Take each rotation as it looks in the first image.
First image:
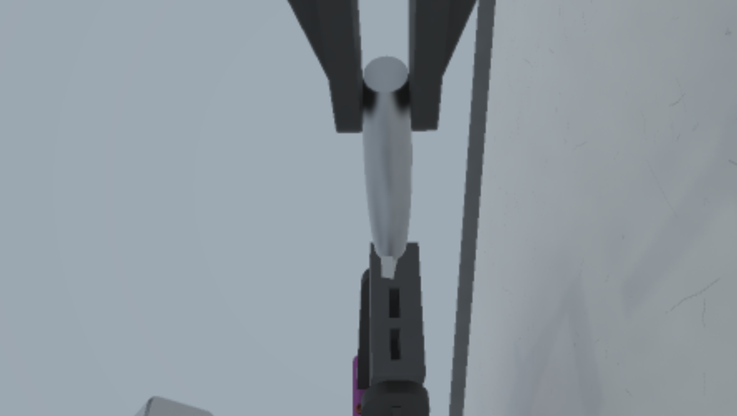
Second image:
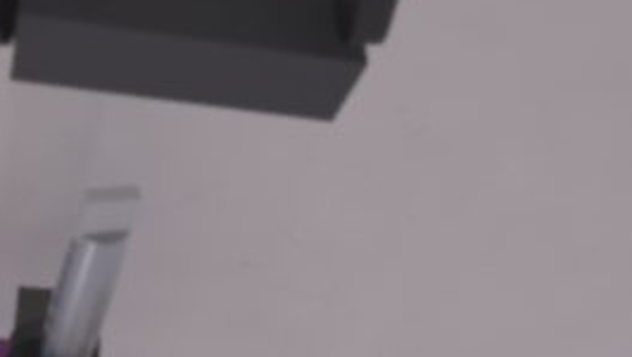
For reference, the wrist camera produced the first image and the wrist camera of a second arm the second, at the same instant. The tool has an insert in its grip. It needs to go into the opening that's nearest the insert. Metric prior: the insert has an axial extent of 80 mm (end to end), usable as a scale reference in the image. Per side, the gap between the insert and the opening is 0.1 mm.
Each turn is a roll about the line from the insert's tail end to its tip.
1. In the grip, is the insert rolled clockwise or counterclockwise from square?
Clockwise
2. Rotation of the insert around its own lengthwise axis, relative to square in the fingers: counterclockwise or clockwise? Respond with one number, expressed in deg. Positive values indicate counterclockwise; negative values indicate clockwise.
-12
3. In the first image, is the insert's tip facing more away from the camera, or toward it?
Away
